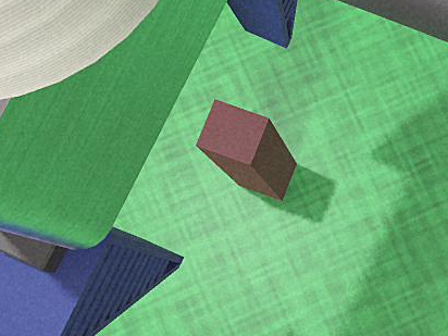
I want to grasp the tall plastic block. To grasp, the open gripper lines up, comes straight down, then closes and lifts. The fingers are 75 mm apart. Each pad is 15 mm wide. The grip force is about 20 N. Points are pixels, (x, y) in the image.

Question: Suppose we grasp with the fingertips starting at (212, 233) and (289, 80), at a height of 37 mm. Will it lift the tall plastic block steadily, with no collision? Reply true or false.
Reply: true
